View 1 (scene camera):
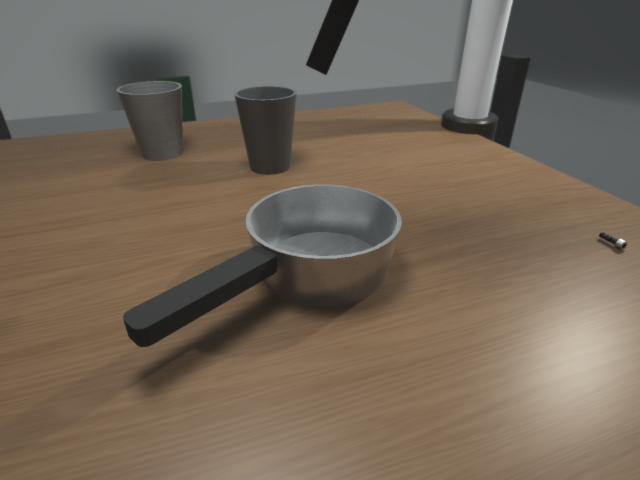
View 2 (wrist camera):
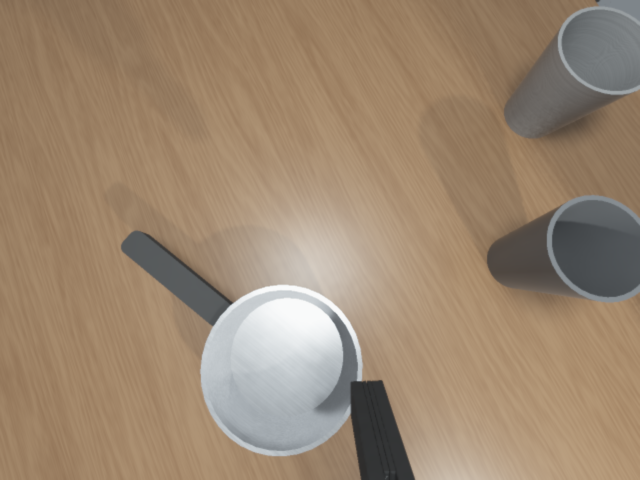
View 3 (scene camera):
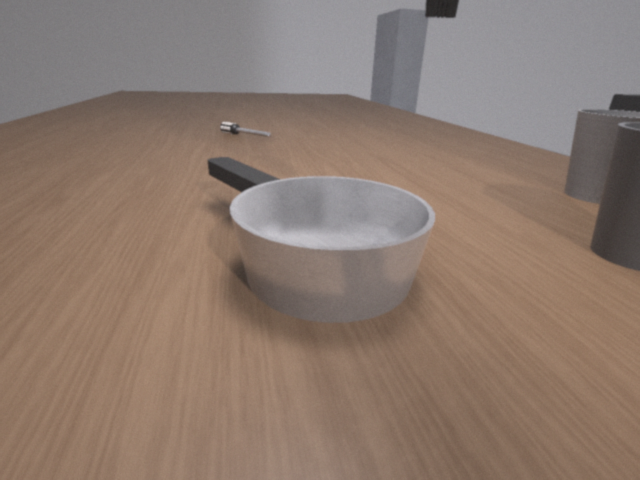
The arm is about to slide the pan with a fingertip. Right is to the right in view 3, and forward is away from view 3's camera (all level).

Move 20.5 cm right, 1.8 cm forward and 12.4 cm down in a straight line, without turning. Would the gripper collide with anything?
Yes
